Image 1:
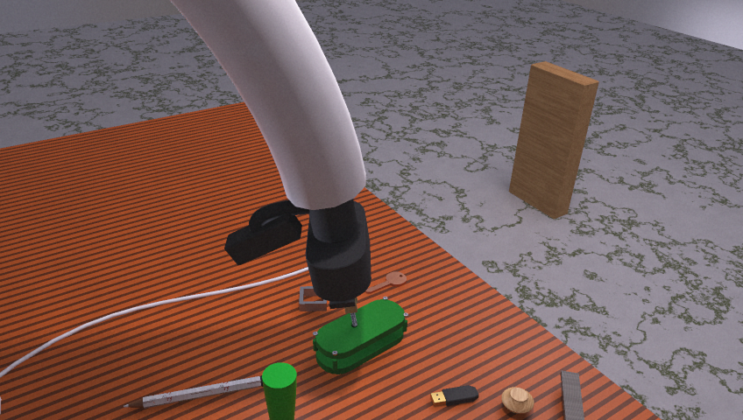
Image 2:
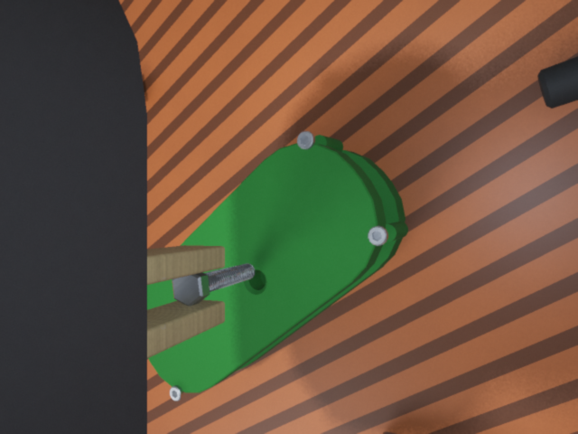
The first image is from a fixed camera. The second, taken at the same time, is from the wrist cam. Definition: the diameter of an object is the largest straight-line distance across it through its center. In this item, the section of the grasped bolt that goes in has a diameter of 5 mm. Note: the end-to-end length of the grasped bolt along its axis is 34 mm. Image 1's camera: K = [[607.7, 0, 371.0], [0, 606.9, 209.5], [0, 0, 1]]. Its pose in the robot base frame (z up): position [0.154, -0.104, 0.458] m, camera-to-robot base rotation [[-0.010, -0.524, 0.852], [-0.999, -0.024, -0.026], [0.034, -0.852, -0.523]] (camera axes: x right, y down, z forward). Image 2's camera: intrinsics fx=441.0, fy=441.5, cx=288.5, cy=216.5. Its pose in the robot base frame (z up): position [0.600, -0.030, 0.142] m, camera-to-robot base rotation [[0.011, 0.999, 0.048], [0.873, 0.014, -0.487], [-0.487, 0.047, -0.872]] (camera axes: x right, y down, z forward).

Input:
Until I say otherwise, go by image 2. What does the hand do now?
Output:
Swing the grasped bolt's rear end 10° to the far side, pivoting on its tip. Shift the grasped bolt 3.3 mm toward the bottom of the picture. Then guide it straight in.
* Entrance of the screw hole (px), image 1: (354, 324)
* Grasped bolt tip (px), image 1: (355, 324)
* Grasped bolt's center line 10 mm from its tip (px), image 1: (353, 317)
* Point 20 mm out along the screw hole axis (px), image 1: (354, 309)
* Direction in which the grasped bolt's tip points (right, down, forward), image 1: [0.13, 0.82, 0.56]
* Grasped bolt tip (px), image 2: (248, 271)
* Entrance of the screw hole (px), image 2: (255, 280)
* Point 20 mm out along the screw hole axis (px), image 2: (213, 293)
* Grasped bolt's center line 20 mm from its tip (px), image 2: (215, 280)
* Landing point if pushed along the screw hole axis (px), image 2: (253, 269)
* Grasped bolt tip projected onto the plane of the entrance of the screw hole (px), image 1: (355, 326)

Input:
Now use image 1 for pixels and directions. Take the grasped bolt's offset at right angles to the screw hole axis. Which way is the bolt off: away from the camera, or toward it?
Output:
toward

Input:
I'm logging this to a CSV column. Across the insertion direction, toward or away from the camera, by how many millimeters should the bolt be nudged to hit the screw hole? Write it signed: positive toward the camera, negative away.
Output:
-3.3

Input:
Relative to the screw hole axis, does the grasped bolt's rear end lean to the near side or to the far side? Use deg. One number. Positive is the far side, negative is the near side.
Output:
-3

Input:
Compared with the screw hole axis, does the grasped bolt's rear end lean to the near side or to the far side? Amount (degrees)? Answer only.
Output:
Near side, 3°
